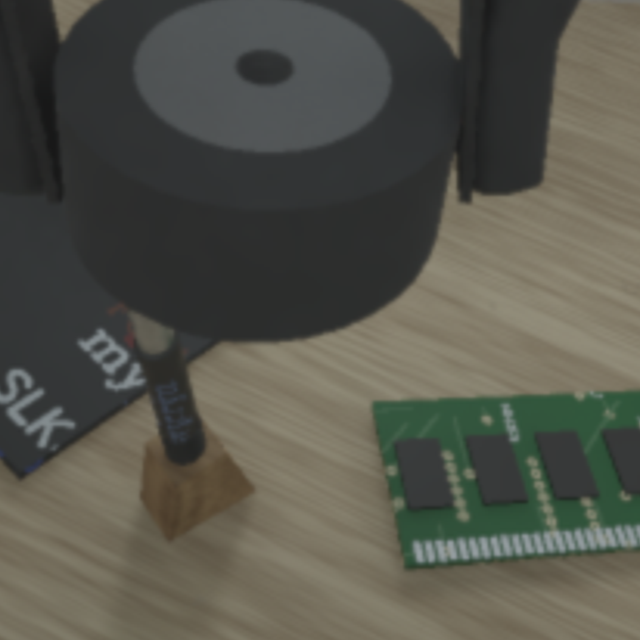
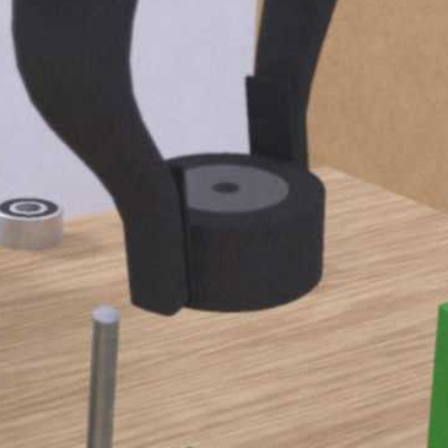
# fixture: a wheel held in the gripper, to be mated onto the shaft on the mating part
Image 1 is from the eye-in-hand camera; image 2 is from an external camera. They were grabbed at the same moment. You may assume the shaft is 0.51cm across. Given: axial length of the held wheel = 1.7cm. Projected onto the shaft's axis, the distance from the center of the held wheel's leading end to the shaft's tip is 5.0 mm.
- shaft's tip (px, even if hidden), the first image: (98, 131)
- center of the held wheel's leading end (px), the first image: (256, 202)
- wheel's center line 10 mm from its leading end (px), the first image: (261, 126)
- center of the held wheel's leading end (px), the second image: (224, 271)
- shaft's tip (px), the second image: (106, 314)
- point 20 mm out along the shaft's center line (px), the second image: (111, 225)
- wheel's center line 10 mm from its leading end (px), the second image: (225, 223)
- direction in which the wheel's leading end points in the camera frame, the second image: [0.01, 0.95, 0.32]
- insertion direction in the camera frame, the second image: [-0.04, 0.88, 0.48]
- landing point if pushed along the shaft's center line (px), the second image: (222, 292)
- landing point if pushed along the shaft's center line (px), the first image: (260, 231)
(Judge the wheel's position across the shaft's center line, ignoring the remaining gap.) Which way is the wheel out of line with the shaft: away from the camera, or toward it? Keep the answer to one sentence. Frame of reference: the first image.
It is out of line toward the camera.
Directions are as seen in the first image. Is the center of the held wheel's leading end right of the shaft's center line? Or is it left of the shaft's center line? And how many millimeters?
15 mm right
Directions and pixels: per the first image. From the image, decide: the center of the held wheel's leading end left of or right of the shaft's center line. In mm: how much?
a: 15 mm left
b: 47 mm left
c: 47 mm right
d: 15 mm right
d
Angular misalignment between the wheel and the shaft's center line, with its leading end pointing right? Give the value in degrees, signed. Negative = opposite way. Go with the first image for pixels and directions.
-8.5
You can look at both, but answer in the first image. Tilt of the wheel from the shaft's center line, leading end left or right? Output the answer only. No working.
left
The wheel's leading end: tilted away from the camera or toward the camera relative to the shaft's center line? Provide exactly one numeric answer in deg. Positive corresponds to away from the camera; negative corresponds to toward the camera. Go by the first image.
-6.0
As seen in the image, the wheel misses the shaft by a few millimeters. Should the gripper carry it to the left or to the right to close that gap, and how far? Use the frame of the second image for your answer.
To the left, 22 mm
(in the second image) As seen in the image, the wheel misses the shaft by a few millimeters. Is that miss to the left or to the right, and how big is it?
To the right, 22 mm
